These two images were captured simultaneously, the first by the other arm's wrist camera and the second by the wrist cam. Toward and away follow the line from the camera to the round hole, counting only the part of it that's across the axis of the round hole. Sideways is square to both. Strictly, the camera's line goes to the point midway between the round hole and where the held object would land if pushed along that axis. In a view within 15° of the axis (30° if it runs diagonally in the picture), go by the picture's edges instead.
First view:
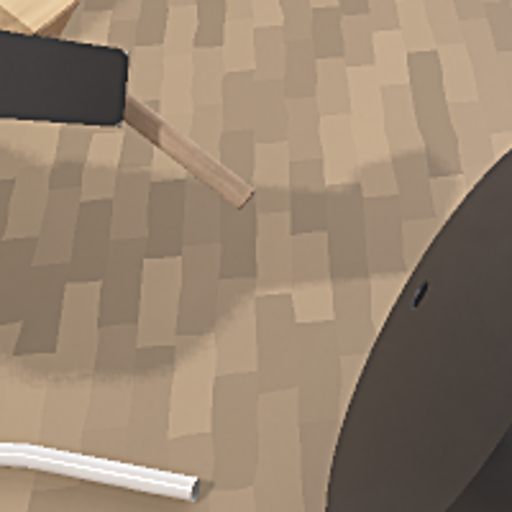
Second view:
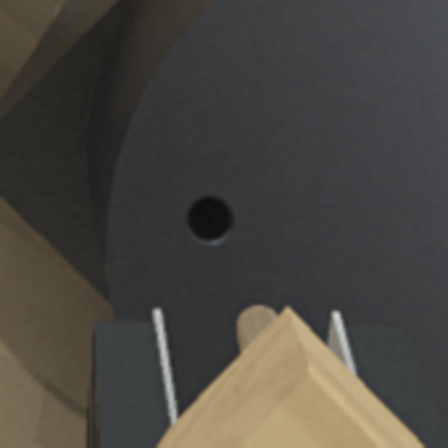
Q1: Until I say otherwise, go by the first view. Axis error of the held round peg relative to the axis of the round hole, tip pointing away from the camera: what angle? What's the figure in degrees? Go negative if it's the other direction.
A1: -6
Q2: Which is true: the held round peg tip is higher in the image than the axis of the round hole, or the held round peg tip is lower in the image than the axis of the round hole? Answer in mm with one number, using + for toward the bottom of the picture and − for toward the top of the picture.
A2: 0.3
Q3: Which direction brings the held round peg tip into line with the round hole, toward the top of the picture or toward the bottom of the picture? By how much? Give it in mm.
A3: up, 0.3 mm
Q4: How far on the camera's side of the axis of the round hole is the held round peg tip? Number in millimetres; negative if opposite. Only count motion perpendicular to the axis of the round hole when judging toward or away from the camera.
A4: 0.5
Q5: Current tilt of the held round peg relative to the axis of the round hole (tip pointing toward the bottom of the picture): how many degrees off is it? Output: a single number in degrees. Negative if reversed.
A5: 9
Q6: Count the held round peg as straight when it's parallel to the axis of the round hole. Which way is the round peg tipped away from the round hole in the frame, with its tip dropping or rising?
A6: dropping
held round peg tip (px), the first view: (247, 200)
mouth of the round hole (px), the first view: (419, 294)
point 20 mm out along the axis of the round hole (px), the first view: (333, 246)
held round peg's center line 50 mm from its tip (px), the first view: (31, 33)
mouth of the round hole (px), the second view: (209, 220)
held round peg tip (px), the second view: (259, 329)
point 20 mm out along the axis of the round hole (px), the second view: (230, 270)
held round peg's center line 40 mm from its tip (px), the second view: (284, 421)
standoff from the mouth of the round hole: 38.8 mm
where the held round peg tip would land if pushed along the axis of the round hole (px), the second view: (214, 222)
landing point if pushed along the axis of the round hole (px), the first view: (419, 296)
